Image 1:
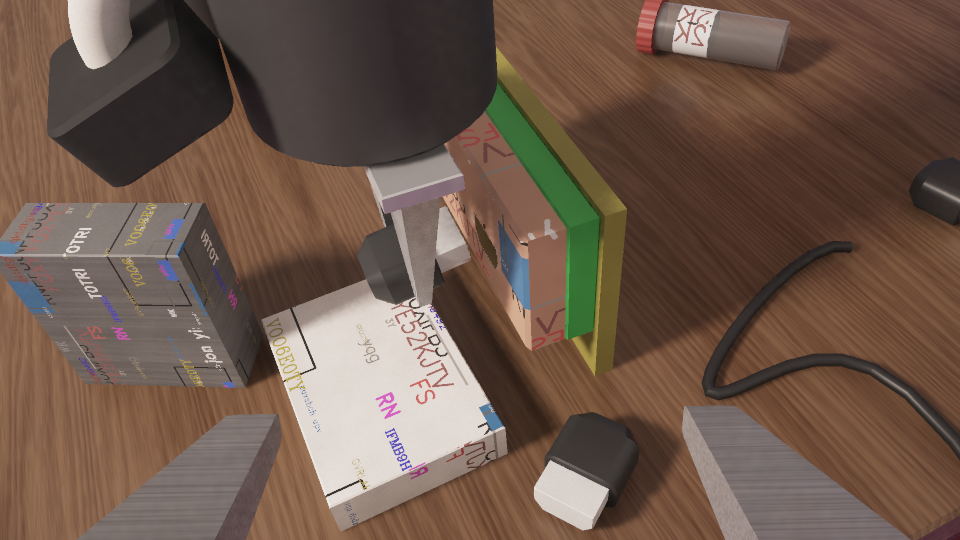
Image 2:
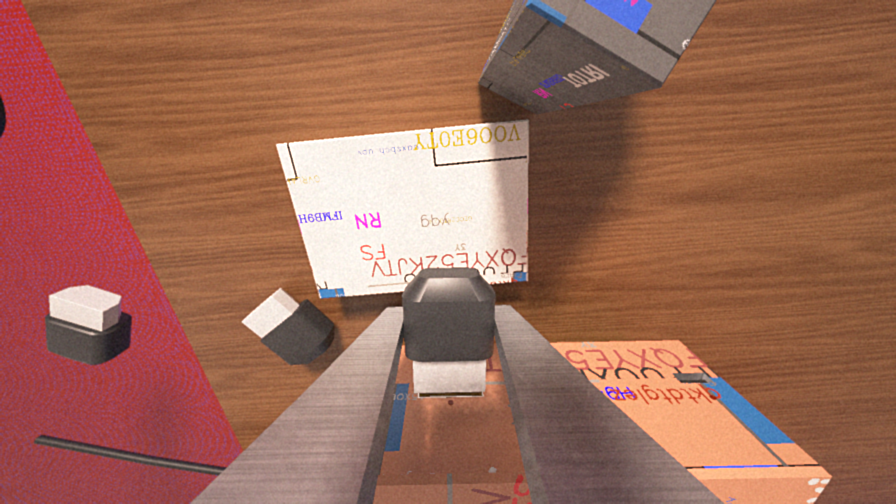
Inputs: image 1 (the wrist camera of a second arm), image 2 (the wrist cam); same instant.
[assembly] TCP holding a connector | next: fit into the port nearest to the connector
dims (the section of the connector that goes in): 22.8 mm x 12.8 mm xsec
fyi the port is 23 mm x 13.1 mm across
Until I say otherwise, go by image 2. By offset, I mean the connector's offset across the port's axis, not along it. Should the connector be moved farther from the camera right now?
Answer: Yes

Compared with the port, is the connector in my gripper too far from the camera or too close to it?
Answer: It's too close to the camera.

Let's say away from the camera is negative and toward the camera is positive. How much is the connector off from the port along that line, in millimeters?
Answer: +8.9 mm

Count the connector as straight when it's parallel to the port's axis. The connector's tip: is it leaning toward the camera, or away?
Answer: toward

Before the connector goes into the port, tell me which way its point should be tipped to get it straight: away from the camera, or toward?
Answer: Away

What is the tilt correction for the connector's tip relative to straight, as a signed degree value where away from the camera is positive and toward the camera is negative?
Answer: +9°
